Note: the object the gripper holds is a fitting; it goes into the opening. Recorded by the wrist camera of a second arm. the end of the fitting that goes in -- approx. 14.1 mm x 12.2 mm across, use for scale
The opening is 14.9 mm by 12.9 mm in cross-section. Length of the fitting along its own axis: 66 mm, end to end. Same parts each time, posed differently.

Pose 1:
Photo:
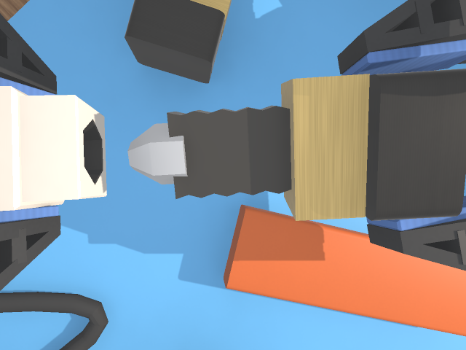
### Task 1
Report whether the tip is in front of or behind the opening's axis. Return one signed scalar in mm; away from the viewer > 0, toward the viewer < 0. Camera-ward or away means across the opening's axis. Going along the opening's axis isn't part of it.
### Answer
-1.4
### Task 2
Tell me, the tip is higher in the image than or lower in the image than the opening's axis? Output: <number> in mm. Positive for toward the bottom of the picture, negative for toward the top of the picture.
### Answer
1.3
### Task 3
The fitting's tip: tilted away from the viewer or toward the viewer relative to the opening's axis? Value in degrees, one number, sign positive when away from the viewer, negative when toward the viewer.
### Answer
7

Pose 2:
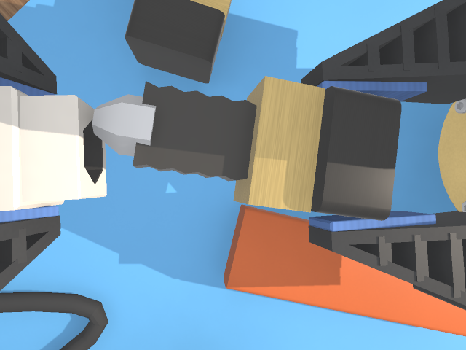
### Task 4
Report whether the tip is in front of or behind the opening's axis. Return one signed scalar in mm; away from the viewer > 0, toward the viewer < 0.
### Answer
-0.6
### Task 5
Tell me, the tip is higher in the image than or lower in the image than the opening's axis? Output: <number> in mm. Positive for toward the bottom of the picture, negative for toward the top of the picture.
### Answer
-7.3
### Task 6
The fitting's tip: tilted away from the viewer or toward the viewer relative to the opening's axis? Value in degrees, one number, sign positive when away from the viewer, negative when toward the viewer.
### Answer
-3

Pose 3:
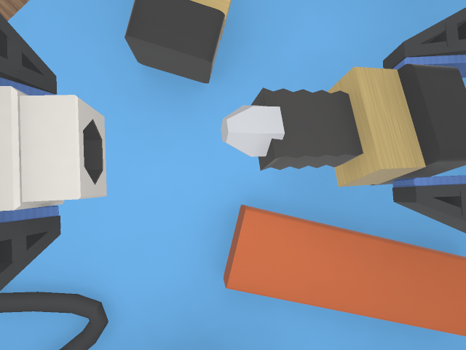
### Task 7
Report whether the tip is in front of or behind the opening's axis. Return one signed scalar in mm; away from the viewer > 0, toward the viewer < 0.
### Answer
2.5
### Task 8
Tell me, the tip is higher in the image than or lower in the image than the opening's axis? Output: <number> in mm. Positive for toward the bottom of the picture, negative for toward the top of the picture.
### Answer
-4.1
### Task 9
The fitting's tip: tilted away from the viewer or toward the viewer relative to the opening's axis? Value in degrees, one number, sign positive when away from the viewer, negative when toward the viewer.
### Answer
-12

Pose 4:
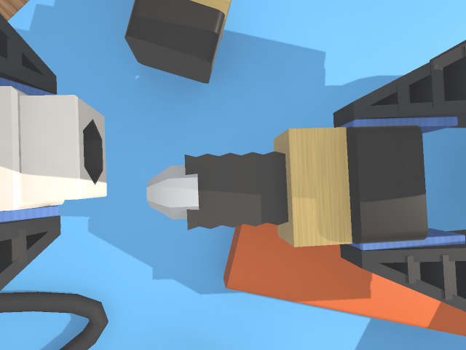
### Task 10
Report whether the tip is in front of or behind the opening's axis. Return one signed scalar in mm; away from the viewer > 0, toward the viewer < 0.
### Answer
8.3
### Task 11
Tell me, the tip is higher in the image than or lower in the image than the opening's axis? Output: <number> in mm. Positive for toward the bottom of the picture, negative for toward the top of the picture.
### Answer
10.8
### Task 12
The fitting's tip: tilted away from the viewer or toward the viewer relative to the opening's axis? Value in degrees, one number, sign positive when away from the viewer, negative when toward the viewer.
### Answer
1

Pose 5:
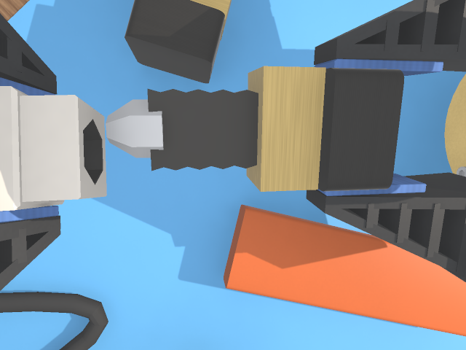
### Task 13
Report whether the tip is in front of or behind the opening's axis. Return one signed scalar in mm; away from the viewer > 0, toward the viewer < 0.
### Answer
3.2
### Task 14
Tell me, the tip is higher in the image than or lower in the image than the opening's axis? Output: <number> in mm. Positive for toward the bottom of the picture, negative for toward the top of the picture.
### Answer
-5.1
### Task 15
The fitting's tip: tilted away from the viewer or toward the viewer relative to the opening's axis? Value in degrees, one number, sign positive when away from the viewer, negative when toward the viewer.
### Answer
-3

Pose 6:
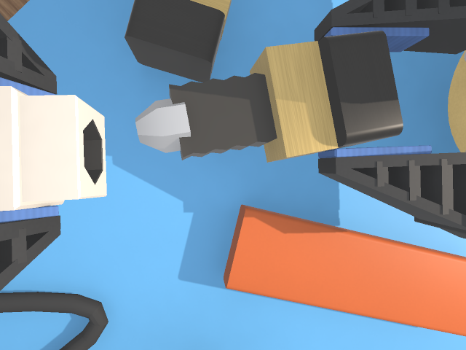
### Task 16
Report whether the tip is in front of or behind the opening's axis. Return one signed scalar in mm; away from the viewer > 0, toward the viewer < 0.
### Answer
9.6
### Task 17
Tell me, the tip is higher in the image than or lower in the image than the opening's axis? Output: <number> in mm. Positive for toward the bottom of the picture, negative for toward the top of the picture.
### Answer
-4.9
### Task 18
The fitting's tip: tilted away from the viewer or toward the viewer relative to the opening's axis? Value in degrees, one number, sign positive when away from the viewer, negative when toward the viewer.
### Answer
-6

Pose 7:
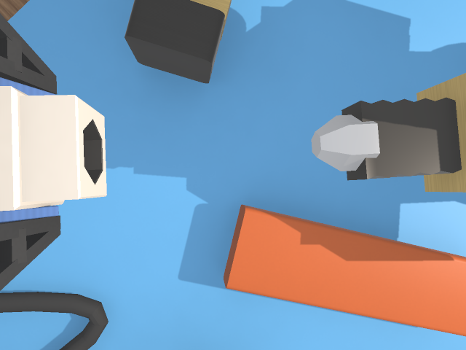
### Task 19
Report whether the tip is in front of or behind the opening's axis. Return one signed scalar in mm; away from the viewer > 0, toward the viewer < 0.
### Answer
0.0
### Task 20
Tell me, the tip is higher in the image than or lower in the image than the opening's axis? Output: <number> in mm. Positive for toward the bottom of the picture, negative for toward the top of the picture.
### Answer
0.1
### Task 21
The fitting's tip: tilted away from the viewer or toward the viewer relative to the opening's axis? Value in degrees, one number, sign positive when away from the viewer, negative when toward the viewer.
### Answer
-2

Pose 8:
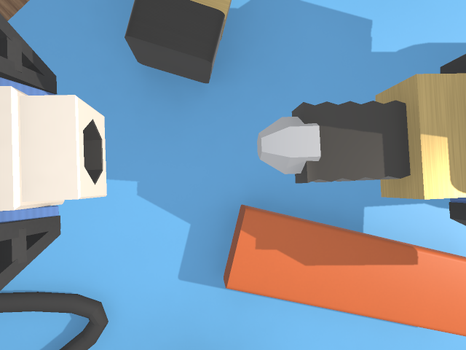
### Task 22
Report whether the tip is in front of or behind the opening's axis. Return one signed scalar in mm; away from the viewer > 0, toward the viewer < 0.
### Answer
0.0
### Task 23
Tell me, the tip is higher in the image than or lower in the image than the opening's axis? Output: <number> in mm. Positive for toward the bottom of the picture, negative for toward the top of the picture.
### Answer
0.0
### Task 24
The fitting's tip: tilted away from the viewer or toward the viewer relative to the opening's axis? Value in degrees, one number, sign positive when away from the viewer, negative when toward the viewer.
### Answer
0
